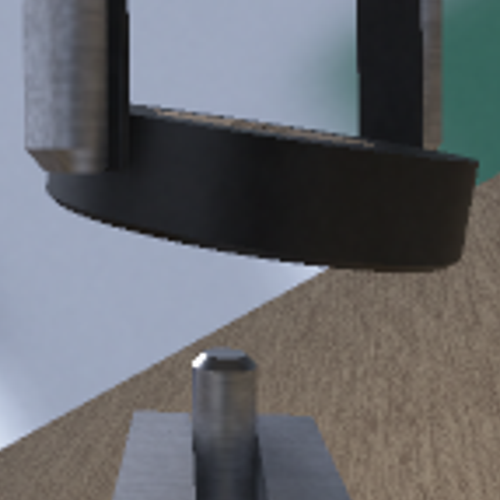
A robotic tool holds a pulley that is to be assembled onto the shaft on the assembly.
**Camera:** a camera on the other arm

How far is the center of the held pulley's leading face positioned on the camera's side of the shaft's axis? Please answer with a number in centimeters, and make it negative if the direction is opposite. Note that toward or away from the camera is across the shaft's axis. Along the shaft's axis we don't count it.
+0.04
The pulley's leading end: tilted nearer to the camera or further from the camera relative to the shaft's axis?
further
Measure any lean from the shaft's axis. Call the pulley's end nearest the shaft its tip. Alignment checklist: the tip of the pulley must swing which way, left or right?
right
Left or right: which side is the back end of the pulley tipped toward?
Right
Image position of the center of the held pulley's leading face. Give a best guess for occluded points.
[245, 224]
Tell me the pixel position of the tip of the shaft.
[224, 353]
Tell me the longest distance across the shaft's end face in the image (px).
43 px
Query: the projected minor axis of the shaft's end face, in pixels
10 px
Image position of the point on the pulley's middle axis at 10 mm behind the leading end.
[261, 127]
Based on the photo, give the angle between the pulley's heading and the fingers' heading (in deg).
10 deg
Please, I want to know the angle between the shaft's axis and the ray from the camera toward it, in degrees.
77 deg
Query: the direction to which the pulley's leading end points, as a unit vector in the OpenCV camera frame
[-0.14, 0.99, 0.08]
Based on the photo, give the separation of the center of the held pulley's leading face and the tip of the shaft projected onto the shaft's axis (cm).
1.34 cm
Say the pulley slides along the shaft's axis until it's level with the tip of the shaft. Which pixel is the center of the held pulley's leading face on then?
[244, 354]
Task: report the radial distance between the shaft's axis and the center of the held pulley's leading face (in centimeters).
0.20 cm
